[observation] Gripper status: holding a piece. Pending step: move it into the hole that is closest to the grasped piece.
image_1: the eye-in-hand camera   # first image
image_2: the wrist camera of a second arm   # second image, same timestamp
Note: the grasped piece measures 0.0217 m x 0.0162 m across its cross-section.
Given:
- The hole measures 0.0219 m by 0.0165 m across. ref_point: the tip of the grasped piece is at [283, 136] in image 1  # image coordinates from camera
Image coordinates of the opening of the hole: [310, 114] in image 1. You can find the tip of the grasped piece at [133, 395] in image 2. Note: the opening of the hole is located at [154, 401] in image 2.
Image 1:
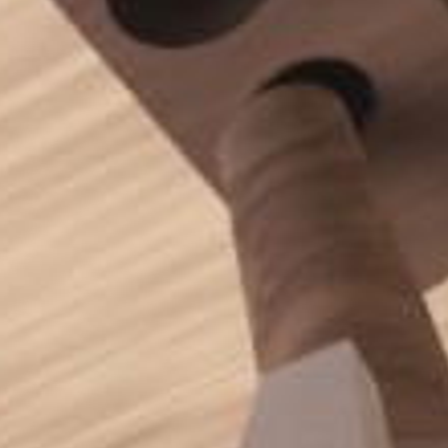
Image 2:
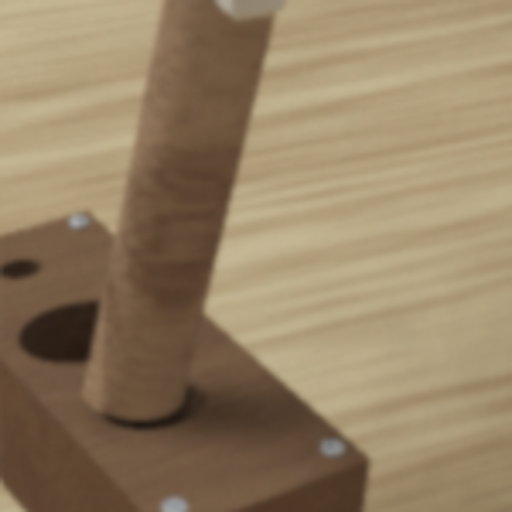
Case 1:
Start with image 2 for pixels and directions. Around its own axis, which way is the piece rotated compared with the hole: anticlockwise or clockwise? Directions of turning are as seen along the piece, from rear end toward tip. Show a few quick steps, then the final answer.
Across its tip, its midline runs from [86, 400] to [179, 391]
Matched to the hole, that would run from [89, 404] to [176, 386]
So it's rolled about 9° clockwise
=> Clockwise

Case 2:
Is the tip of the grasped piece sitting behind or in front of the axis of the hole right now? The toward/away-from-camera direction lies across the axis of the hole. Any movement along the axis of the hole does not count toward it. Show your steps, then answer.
Image 2: tip at [133, 395], hole at [154, 401]
Image 1: tip at [283, 136], hole at [310, 114]
Let g be the gap along the axis, d the offset away from image 2's camera, and s the offset to the right in image 2
s ≈ -4.3 mm
In image 2 it looks 0.9 mm out along the axis: 0.8 g + 0.59 d = 0.9
In image 1 it looks 3.8 mm out along the axis: 0.39 g - 0.91 d - 0.12 s = 3.8
Solving: g = 2.9 mm, d = -2.4 mm
=> In front

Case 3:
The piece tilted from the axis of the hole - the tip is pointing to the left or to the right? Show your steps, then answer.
Tip at [133, 395]
50 mm back along its center line: [180, 184]
If it were straight, that would be at [140, 184]
The difference has a component of 39.6 px to the right
At about 5.24 px/mm, that's 39.6 / 5.24 = 7.6 mm
Its rear end leans asin(7.6 / 50) = 9° that way, so its tip points to the left
=> Left

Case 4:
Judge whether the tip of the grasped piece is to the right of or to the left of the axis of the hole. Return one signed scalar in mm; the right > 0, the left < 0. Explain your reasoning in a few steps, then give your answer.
Tip at [133, 395], hole at [154, 401]
Gap along the axis ≈ 2.9 mm
Pushed straight in, it lands at [133, 406]
Its miss has a component of 20.7 px to the left
Scale that way ≈ 4.78 px/mm
Offset = 20.7 / 4.78 = 4.3 mm
=> -4.3

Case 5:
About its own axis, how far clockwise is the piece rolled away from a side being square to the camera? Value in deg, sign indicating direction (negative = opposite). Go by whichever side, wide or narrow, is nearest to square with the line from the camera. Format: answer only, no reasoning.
-30
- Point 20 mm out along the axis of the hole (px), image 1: [306, 167]
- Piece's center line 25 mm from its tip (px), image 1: [301, 200]
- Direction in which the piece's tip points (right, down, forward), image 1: [-0.12, -0.45, 0.88]
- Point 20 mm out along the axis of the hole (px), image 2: [157, 321]
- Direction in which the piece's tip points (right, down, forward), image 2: [-0.17, 0.82, 0.54]
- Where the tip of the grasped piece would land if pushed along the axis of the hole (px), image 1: [284, 129]

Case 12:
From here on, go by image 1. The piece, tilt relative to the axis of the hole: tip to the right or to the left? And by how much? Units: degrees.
8° left

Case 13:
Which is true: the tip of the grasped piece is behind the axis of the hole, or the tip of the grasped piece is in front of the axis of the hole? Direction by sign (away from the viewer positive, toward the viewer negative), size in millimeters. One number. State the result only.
3.0
